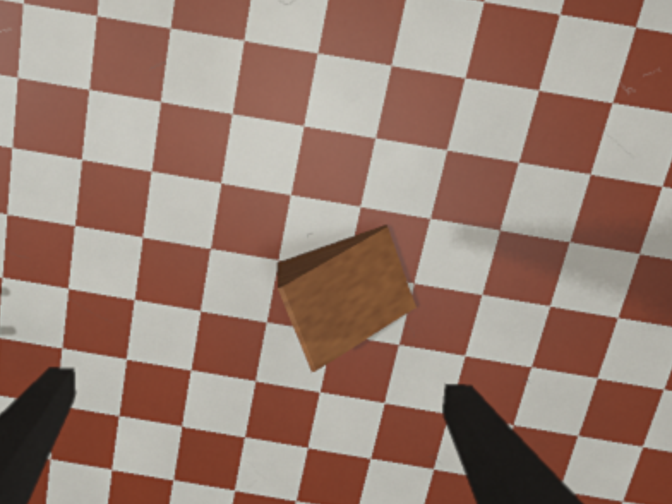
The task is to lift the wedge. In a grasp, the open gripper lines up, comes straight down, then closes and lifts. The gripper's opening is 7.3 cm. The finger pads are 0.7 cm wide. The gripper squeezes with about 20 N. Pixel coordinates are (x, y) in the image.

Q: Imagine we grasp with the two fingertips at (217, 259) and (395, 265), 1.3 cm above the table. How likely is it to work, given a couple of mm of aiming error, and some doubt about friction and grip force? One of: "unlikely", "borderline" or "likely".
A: unlikely
